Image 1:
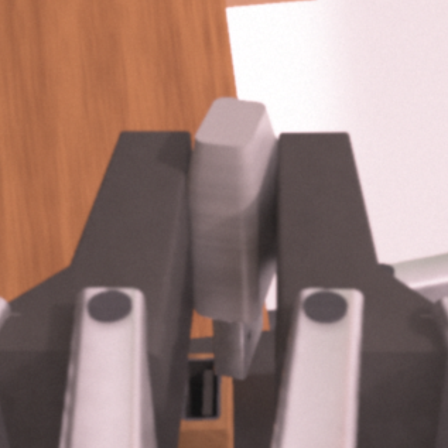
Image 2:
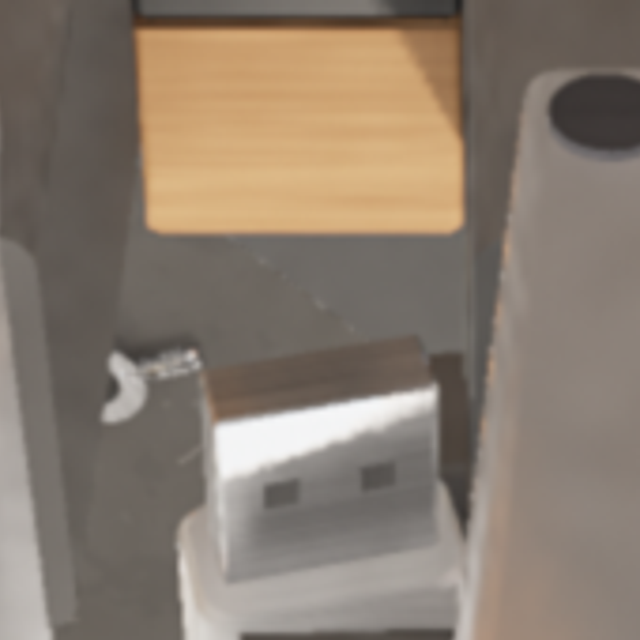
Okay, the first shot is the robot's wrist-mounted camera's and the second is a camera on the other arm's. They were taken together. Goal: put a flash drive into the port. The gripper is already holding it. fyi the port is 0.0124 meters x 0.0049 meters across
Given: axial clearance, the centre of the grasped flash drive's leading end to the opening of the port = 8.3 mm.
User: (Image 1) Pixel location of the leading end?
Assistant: (239, 350)
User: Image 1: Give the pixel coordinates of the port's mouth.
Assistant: (202, 388)
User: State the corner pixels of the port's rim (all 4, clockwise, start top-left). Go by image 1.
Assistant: (187, 360), (218, 360), (217, 417), (184, 418)
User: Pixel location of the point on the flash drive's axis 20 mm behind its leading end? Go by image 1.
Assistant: (235, 242)
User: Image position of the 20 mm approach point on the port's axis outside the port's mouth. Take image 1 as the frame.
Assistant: (195, 287)
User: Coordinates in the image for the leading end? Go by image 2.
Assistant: (318, 377)
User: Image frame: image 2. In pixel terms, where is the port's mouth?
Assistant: (307, 182)
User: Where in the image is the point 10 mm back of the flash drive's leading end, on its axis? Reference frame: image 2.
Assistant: (322, 512)
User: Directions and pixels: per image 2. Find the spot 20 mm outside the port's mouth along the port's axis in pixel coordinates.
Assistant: (316, 457)
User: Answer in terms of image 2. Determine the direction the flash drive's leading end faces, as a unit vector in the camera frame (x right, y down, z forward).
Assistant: [0.00, -0.83, -0.55]
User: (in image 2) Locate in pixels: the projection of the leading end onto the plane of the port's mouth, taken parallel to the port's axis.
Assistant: (314, 256)
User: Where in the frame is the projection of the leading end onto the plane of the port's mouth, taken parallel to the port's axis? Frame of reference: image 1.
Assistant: (240, 390)
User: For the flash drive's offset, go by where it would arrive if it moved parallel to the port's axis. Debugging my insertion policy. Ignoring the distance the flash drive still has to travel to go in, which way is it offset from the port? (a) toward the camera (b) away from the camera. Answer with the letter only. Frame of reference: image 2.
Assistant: a
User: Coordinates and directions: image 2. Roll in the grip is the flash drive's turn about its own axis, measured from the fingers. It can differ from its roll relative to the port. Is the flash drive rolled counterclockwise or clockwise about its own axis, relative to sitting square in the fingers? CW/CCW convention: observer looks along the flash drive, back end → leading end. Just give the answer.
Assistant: Clockwise
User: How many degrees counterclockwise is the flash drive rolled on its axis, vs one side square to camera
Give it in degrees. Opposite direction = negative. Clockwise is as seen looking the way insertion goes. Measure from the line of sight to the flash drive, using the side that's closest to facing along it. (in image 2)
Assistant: -11
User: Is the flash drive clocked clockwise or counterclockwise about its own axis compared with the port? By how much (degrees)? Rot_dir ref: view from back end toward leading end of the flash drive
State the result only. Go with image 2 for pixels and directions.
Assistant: Clockwise, 14 degrees
